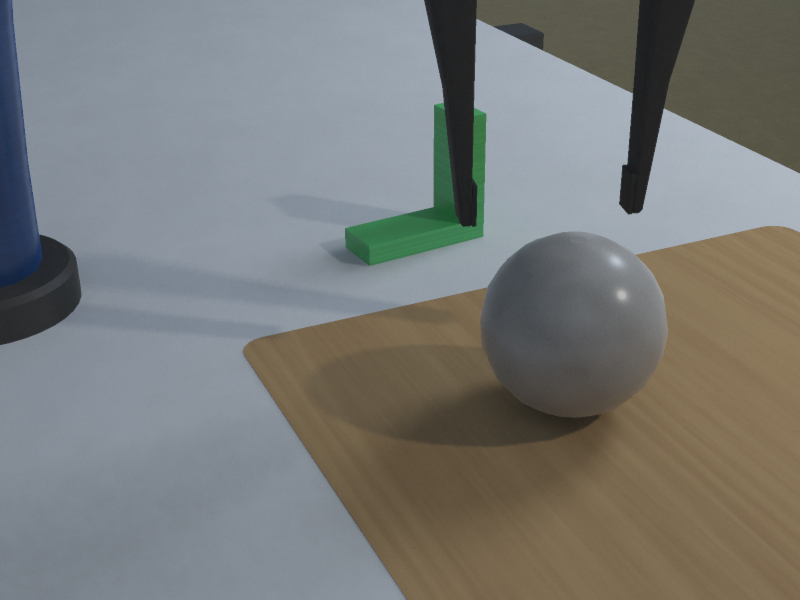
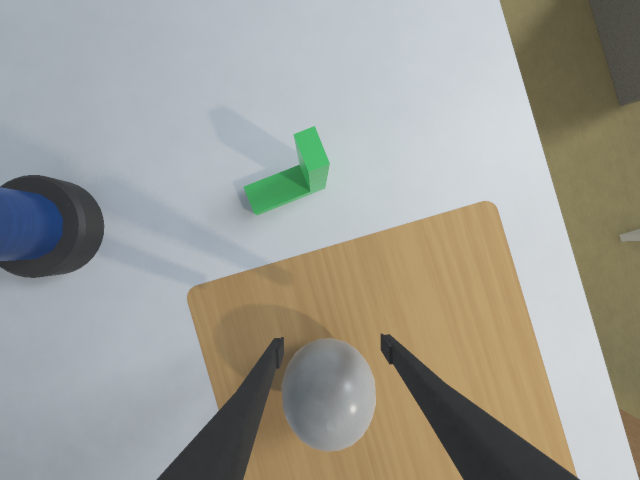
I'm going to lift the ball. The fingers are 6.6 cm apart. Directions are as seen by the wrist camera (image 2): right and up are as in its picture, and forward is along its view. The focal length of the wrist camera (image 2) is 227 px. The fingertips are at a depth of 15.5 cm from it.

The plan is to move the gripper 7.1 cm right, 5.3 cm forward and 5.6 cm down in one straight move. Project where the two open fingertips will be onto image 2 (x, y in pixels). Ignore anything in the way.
(370, 379) and (442, 377)

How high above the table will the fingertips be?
1.2 cm

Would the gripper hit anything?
Yes.

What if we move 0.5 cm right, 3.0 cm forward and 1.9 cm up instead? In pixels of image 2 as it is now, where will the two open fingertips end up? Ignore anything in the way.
(296, 304) and (377, 302)

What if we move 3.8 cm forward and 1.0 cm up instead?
(291, 313) and (368, 310)

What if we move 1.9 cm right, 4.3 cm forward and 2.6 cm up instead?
(314, 291) and (389, 289)

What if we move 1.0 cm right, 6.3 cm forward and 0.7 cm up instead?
(305, 307) and (373, 305)
